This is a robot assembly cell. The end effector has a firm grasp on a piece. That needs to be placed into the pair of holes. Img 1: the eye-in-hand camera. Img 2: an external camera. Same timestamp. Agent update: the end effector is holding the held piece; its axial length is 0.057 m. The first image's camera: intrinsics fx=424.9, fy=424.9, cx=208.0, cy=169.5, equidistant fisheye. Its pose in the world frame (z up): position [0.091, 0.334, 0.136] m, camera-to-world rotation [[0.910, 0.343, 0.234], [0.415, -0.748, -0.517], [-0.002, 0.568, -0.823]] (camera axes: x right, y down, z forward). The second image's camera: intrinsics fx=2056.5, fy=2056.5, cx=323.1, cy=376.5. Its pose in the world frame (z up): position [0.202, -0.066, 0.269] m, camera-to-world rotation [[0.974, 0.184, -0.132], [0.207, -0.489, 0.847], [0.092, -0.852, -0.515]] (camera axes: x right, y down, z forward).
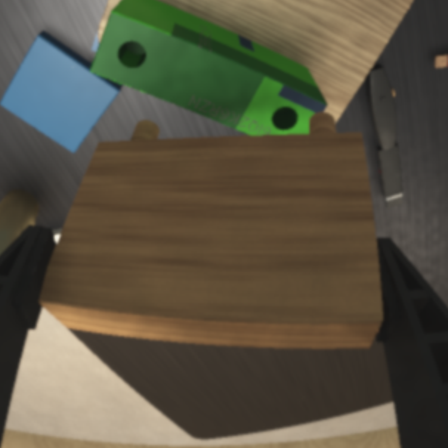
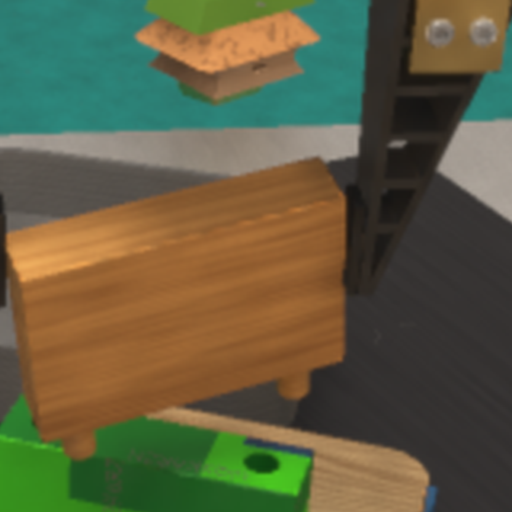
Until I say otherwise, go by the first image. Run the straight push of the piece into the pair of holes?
No. Swing the piece's back end 9° right and 13° closer to the camera, pivoting on its leading end. Roll it 34° clockwise, as seen from its back end. Move the piece 5.0 mm left and 6.6 mm closer to the camera. Then slide it straight in.
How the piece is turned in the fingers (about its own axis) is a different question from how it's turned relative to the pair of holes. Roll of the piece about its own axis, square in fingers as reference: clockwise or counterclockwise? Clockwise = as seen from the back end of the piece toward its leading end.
counterclockwise
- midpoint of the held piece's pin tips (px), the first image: (231, 123)
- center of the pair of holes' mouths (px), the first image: (211, 86)
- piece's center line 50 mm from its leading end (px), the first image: (204, 299)
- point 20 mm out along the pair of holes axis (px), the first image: (211, 120)
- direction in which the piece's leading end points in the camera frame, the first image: [0.14, -0.74, 0.66]
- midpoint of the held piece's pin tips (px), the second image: (187, 418)
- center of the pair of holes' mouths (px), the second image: (155, 442)
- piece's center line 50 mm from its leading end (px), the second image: (176, 241)
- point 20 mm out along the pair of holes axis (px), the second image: (159, 361)
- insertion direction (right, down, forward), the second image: [-0.09, 0.85, 0.51]
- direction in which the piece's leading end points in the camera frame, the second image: [-0.01, 0.69, 0.72]
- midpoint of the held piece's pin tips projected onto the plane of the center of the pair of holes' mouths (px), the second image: (185, 457)
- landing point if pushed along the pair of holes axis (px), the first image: (230, 107)
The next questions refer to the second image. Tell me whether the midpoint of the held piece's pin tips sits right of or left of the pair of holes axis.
right
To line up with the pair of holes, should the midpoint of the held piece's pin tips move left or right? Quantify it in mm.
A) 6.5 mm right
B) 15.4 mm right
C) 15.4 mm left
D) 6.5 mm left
D
